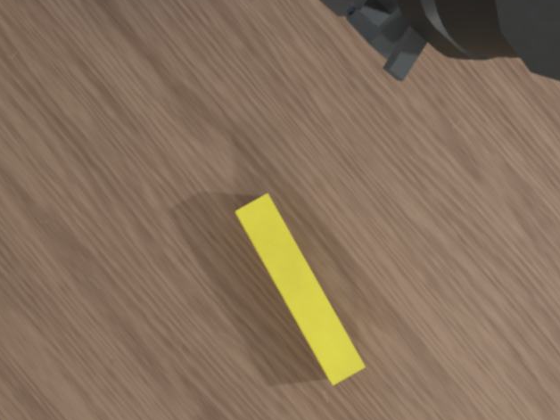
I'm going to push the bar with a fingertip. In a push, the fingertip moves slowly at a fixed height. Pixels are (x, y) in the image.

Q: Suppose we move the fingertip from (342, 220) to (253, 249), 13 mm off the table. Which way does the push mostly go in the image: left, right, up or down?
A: left

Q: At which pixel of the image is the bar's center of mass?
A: (298, 288)

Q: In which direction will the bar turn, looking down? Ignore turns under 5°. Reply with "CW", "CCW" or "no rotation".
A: CCW
